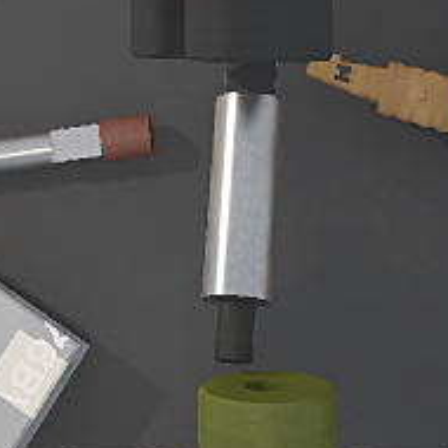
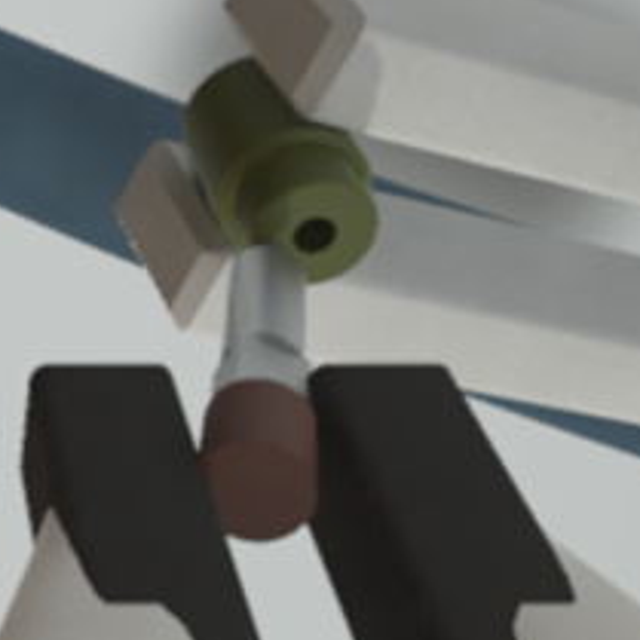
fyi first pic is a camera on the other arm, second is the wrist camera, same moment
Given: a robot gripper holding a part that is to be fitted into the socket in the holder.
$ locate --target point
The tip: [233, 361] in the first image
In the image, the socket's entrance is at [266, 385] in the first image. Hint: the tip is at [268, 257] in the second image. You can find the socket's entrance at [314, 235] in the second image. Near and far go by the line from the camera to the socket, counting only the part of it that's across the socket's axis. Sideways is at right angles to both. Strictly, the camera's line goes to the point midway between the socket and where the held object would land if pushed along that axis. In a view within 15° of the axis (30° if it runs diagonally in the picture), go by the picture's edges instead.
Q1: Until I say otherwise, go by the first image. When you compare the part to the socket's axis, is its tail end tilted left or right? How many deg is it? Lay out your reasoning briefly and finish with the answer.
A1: Tip at [233, 361]
20 mm back along its center line: [246, 146]
If it were straight, that would be at [231, 138]
The difference has a component of 14.6 px right
At about 10.42 px/mm, that's 14.6 / 10.42 = 1.4 mm
Its tail end leans asin(1.4 / 20) = 4° that way, so its tip points left
=> 4° right

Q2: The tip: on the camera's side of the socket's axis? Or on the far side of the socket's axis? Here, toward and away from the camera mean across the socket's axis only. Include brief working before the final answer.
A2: The first image: tip at [233, 361], socket at [266, 385]
The second image: tip at [268, 257], socket at [314, 235]
Let g be the gap along the axis, d the offset away from the first image's camera, and s the offset to the right in the first image
s ≈ -3.0 mm
In the first image it looks 2.0 mm out along the axis: 0.97 g + 0.24 d = 2.0
In the second image it looks 0.0 mm out along the axis: 0.6 g - 0.63 d - 0.49 s = 0.0
Solving: g = 1.2 mm, d = 3.5 mm
=> far side

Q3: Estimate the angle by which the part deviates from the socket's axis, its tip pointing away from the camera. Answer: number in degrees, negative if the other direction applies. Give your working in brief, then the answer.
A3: If it were straight, the part would be seen about 77° from end-on
It's seen about 97° from end-on
Its tail end leans 97 - 77 = 20° away from the camera, so its tip points towards the camera
=> -20

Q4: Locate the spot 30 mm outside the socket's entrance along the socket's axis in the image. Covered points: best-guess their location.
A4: [263, 43]

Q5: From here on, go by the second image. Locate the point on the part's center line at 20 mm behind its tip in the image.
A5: [263, 347]

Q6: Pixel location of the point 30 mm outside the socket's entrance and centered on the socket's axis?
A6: [425, 445]

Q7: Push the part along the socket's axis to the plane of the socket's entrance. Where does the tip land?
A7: [265, 250]

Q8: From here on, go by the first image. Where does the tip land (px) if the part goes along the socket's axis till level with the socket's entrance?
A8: [233, 375]
